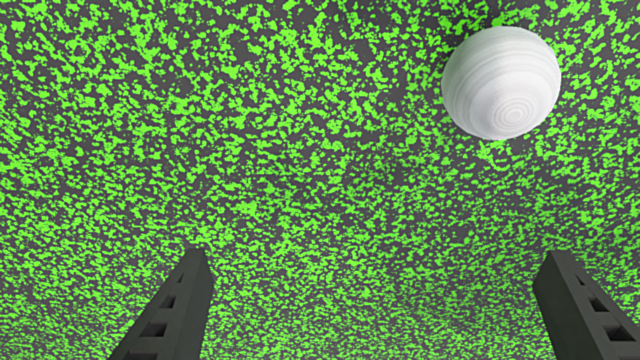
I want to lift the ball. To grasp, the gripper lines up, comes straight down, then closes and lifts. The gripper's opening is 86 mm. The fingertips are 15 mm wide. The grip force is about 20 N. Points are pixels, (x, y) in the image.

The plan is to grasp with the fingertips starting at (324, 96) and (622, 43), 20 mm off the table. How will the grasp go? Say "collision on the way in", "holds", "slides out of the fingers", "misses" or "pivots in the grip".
holds
